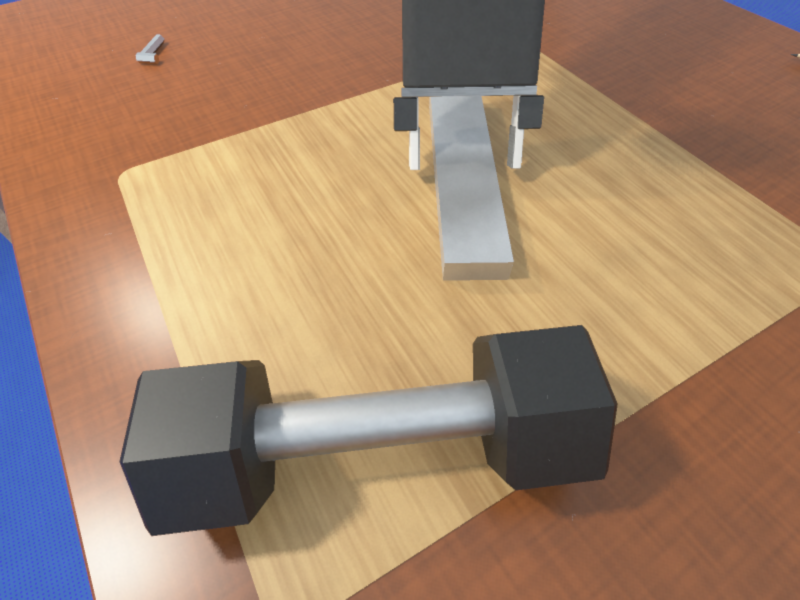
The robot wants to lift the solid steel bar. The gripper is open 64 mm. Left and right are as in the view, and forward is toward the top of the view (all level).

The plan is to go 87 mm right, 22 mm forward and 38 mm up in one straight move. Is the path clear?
No
